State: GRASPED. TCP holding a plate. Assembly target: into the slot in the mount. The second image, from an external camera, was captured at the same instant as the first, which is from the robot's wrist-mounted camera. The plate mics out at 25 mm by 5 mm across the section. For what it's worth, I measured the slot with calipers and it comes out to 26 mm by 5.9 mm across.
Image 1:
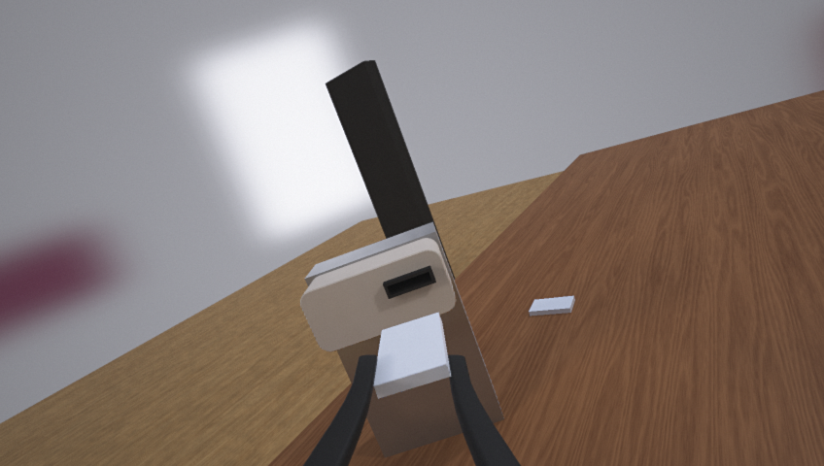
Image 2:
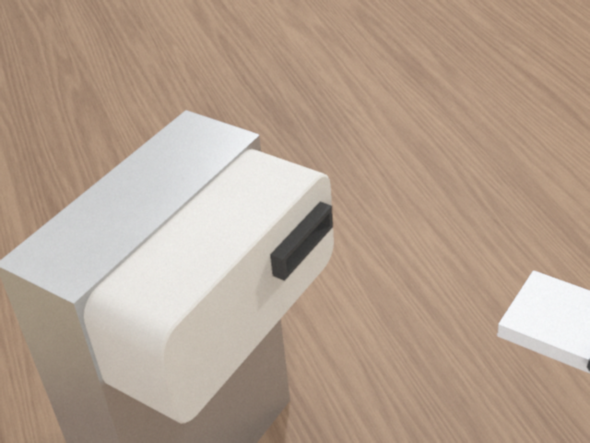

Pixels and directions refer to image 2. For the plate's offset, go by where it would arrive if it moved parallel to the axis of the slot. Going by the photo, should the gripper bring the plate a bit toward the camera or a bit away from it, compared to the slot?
A bit away from the camera, 1 mm.
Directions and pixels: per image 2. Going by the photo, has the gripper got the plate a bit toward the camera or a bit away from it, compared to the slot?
A bit toward the camera, 1 mm.
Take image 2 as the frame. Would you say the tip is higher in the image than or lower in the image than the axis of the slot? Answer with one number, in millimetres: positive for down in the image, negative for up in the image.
-6
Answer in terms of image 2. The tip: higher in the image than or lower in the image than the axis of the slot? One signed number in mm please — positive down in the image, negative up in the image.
-6
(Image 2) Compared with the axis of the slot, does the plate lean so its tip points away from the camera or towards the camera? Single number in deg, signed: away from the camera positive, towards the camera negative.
0
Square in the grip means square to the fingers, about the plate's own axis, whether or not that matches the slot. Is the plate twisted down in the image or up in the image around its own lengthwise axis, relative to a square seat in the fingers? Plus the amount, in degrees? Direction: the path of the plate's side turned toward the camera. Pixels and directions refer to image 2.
down, 19°
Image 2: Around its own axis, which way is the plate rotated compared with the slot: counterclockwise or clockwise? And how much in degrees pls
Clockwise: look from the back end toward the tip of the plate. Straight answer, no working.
clockwise, 1°
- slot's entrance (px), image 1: (409, 283)
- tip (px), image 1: (412, 326)
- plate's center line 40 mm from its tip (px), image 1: (412, 379)
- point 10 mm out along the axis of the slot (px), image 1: (409, 289)
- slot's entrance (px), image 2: (308, 242)
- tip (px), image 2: (515, 302)
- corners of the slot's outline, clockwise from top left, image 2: (329, 212), (330, 226), (287, 273), (286, 260)
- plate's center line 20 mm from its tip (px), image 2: (583, 328)
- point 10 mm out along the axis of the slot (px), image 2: (335, 252)
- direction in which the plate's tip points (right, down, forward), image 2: [-0.83, -0.32, 0.45]
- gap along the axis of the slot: 69 mm
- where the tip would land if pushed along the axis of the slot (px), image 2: (313, 225)
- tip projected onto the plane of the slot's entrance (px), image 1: (412, 274)
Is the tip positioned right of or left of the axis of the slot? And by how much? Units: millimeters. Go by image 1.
right, 1 mm
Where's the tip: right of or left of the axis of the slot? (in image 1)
right
